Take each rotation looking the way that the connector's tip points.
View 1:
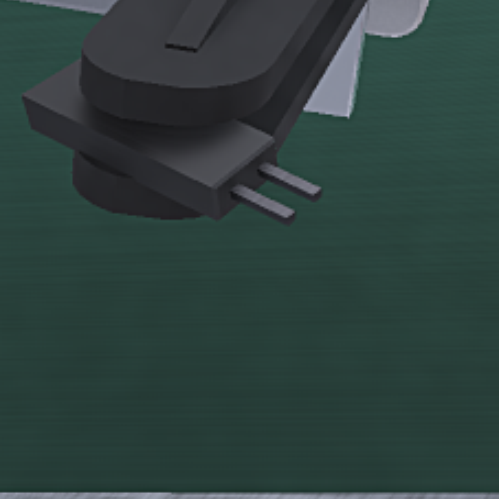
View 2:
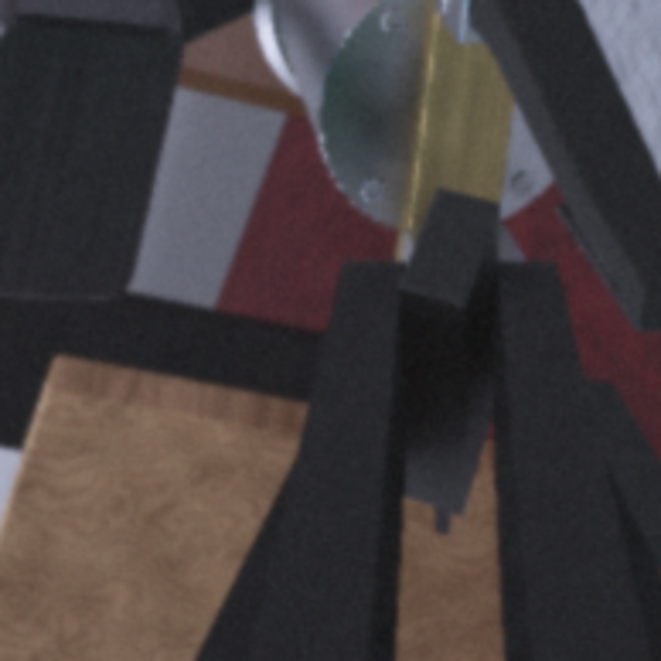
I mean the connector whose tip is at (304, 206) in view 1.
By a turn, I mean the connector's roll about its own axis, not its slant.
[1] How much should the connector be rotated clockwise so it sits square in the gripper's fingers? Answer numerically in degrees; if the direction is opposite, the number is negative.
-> -18
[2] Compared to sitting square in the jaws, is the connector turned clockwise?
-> yes
